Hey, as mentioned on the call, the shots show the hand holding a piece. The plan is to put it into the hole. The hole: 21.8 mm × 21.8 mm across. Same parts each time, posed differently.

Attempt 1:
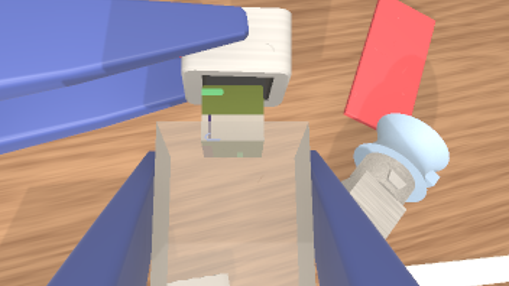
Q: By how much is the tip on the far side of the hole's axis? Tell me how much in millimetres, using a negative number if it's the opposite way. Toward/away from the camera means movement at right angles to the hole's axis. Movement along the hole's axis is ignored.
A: 3.0
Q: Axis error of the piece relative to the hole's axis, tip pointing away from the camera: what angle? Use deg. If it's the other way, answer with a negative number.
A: 2

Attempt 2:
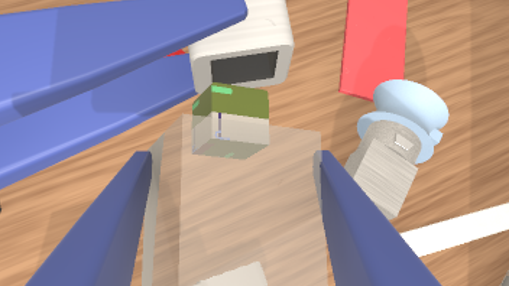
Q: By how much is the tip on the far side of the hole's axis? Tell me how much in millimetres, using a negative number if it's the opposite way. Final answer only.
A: -2.8
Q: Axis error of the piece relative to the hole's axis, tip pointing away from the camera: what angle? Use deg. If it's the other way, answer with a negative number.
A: 1
